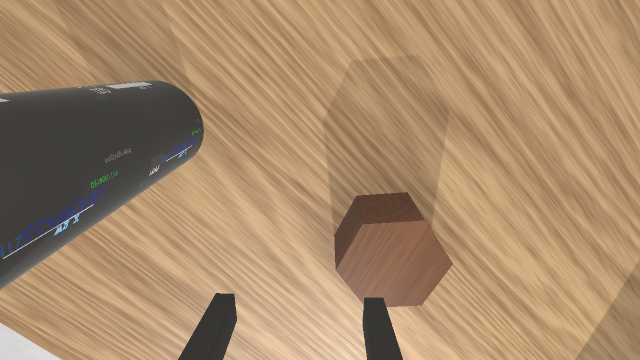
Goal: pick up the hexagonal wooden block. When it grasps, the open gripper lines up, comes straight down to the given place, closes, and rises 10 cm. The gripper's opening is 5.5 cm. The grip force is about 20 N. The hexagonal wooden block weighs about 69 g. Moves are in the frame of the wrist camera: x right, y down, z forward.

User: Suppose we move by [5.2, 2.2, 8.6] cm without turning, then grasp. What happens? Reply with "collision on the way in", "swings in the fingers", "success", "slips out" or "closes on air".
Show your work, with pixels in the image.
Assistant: Open fingertips: [341, 288] and [418, 290]
Their height above the table: 1.0 cm
Way in: clear.
Between the pads: nothing. They close 0.3 cm to the side of it.
Answer: closes on air
